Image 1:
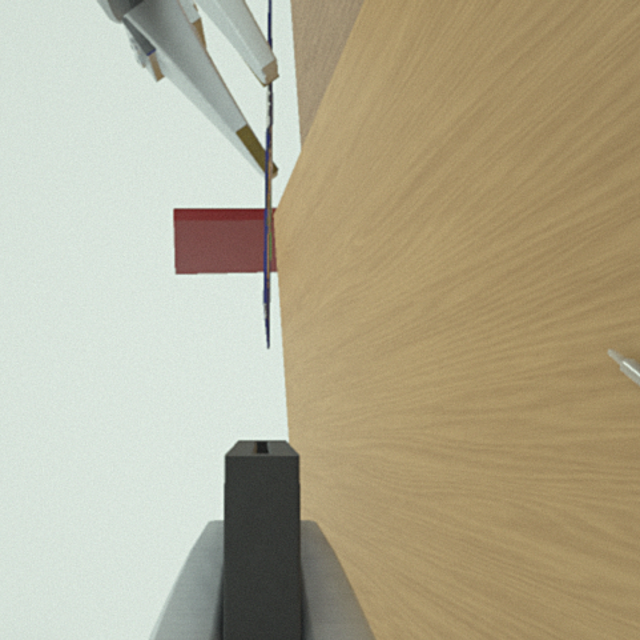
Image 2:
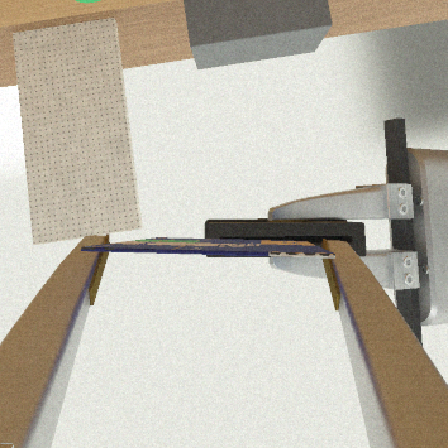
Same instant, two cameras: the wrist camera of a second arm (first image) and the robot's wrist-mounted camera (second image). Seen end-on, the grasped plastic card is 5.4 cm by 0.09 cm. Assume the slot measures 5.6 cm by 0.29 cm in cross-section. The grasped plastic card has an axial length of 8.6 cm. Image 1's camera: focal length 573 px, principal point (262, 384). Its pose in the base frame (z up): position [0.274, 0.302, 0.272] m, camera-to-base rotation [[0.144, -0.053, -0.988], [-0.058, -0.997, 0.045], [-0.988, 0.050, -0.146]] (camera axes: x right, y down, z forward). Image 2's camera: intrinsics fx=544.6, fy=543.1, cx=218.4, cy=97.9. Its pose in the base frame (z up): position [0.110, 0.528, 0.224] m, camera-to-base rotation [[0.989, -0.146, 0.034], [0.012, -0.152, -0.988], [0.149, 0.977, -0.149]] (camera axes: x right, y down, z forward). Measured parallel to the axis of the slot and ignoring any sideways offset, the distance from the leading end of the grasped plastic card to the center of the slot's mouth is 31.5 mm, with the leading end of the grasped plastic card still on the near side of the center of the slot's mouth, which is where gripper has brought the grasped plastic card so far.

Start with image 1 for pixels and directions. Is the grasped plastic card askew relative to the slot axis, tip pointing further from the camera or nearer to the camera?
nearer

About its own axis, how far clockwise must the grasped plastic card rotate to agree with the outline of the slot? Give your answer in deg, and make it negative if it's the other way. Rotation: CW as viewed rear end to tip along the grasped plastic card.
-1.6

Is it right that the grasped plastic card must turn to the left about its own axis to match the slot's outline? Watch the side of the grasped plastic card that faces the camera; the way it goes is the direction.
no
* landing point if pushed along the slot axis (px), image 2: (229, 236)

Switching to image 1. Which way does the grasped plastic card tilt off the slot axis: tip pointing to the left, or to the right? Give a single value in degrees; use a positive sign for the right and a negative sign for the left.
-0.9

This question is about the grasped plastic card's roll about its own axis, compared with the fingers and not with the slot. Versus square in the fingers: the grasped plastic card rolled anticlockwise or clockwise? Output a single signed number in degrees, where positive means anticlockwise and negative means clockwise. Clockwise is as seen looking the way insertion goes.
0.0
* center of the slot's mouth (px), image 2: (285, 239)

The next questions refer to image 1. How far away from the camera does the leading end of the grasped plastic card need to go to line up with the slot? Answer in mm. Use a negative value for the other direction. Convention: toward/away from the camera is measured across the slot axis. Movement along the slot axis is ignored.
-24

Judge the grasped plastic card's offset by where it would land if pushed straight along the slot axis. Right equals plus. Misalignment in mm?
1 mm
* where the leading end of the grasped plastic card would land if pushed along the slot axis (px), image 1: (266, 441)
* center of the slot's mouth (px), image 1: (262, 445)
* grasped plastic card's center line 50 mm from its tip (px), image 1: (269, 165)
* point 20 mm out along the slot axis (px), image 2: (292, 242)
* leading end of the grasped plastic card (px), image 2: (230, 240)
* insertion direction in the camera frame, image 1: [0.00, 1.00, -0.05]
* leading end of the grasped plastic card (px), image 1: (266, 330)
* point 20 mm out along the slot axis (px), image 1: (262, 362)
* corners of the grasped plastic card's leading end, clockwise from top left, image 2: (161, 237), (301, 240), (301, 243), (161, 239)
